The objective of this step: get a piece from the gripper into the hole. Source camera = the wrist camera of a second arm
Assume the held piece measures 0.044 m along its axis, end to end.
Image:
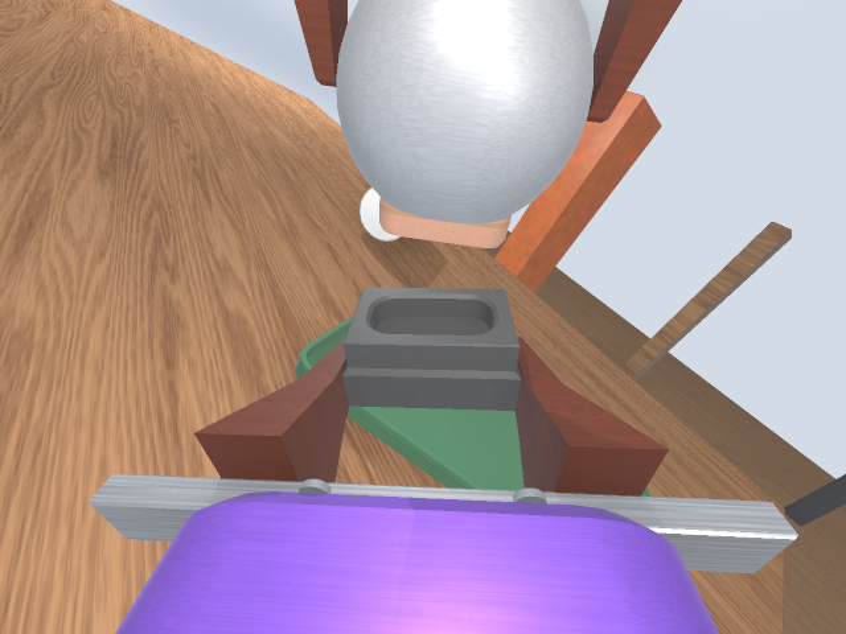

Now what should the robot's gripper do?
Swing the piece's back end 7.6° left, pivoting on its leading end. Twist it 2.4° counterclockwise, as seen from its back end. Move the piece 3 mm left and 2 mm toward the camera. Then guide it straight in.

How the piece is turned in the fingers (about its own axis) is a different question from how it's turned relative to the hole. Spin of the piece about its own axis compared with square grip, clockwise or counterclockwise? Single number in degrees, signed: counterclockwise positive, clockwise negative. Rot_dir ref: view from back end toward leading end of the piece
0.0

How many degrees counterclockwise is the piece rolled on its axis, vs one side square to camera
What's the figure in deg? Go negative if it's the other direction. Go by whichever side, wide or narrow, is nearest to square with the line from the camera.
0.1

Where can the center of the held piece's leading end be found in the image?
(441, 231)

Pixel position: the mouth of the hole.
(431, 312)

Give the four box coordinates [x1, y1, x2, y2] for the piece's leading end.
[382, 216, 500, 248]

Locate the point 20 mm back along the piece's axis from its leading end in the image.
(455, 139)

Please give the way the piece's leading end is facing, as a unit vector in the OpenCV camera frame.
[-0.11, 0.79, 0.60]

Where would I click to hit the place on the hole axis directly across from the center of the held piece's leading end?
(430, 235)

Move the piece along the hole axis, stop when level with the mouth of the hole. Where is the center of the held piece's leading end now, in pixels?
(441, 307)

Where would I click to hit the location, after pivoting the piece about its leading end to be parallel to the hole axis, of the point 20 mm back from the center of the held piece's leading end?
(442, 138)
